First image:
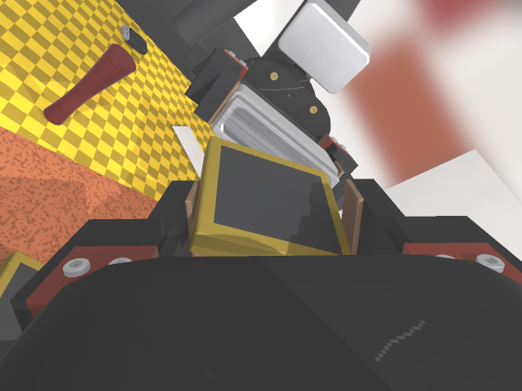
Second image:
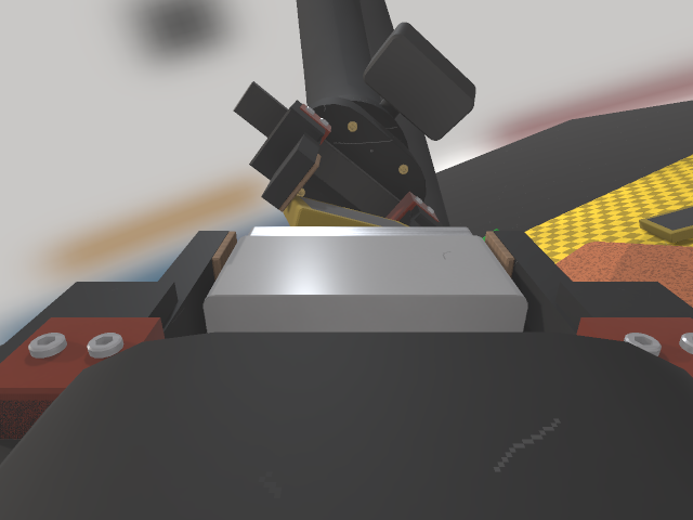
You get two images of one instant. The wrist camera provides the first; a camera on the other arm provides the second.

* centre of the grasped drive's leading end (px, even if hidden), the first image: (267, 163)
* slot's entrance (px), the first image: (277, 156)
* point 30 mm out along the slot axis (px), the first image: (281, 180)
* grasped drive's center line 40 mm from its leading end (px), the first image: (274, 234)
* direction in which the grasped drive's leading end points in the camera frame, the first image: [-0.04, -0.65, 0.76]
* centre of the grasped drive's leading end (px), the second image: (374, 240)
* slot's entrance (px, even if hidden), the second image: (359, 256)
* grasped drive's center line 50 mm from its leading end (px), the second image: (343, 218)
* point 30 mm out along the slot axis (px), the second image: (357, 220)
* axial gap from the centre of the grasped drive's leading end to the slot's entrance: 15.8 mm
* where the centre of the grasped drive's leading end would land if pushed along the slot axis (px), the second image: (377, 261)
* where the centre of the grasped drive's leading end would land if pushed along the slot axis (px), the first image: (267, 151)
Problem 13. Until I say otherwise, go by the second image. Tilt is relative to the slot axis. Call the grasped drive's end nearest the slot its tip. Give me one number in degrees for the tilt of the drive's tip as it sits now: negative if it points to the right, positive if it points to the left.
-13°
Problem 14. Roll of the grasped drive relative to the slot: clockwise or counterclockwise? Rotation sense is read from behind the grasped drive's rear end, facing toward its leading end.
counterclockwise
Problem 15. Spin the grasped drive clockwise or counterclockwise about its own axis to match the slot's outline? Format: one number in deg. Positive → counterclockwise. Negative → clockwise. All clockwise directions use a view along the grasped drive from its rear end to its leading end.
-17
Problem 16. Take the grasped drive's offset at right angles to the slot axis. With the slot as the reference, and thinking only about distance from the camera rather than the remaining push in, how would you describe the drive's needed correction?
Closer to the camera
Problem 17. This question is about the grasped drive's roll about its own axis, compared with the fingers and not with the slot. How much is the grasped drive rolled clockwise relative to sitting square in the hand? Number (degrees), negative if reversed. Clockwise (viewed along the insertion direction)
+23
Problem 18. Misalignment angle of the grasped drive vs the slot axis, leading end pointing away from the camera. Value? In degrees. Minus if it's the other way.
-10
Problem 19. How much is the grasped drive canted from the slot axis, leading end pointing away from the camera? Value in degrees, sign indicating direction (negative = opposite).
-10
